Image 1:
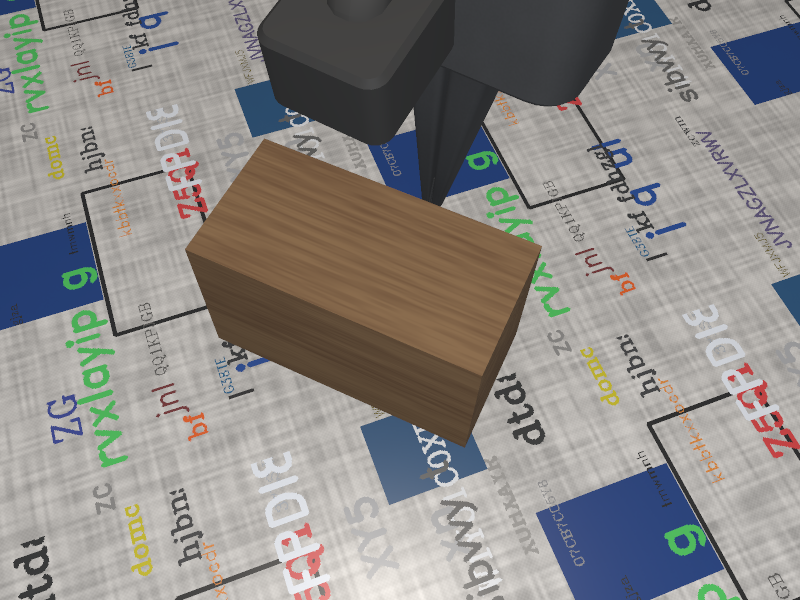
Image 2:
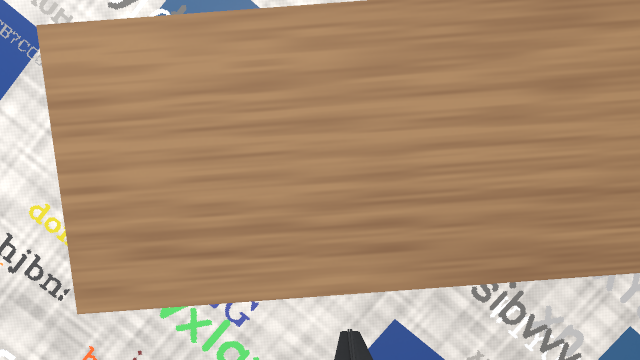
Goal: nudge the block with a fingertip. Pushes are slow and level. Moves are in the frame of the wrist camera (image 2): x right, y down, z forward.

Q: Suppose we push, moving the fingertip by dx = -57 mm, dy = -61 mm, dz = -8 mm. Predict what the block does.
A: It slides, and turns clockwise by about 25° (seen from above).
